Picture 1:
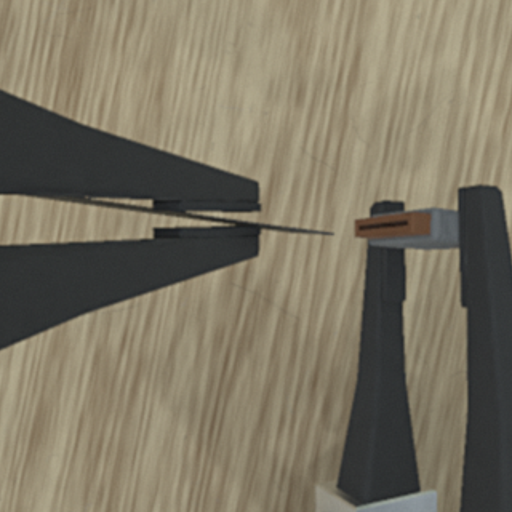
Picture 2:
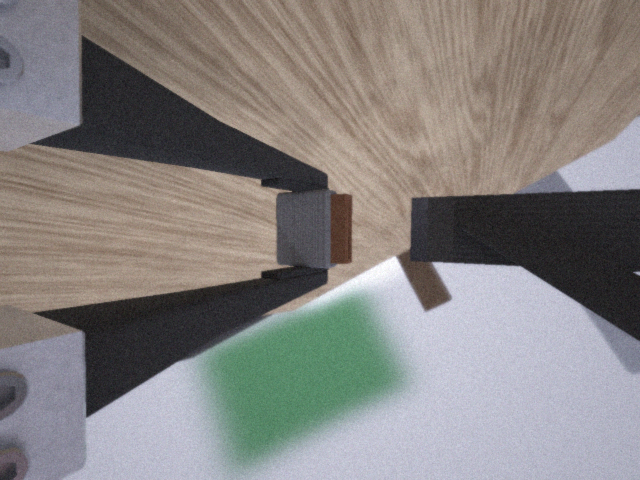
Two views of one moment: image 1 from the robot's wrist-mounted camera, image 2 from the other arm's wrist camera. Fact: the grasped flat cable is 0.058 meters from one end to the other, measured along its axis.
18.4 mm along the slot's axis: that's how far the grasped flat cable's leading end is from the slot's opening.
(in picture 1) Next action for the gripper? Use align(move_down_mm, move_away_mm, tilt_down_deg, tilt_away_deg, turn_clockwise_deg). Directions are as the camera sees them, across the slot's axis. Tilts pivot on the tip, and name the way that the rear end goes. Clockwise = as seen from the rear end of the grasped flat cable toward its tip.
align(-3.3, 0.5, 2, 0, -5)

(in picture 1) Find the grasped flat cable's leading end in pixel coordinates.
[311, 233]

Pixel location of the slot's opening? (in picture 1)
[380, 225]

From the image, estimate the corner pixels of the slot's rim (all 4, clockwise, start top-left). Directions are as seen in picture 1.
[357, 225], [407, 219], [407, 225], [357, 230]

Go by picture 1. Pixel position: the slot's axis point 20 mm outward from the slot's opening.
[305, 216]

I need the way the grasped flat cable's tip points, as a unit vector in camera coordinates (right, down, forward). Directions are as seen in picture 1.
[0.90, 0.12, 0.42]

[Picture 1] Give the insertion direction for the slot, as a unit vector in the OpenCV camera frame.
[0.90, 0.08, 0.42]

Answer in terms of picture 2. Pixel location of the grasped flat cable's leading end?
[410, 229]

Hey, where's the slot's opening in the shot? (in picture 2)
[349, 228]

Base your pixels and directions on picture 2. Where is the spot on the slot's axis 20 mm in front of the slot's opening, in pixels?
[420, 229]

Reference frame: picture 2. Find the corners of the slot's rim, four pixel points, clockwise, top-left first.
[348, 199], [350, 199], [350, 257], [348, 258]

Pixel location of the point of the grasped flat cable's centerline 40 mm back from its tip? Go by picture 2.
[617, 230]

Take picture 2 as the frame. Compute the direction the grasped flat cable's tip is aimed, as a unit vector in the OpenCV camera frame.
[-0.88, -0.01, 0.47]

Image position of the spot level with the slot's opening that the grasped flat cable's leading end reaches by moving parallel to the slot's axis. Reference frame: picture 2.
[344, 229]

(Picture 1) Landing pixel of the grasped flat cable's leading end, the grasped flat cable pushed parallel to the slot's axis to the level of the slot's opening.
[380, 240]
